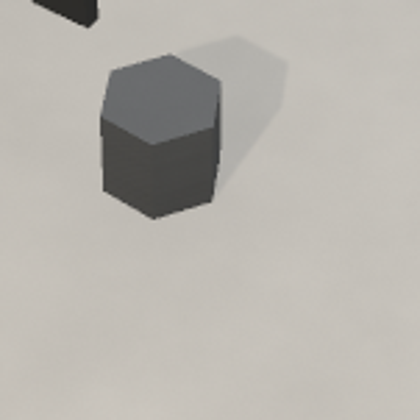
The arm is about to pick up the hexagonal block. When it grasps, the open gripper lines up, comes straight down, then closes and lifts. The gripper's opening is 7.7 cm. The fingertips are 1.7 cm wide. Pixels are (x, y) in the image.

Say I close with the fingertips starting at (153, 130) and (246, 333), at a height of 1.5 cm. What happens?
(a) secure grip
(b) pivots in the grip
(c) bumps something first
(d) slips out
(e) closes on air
c
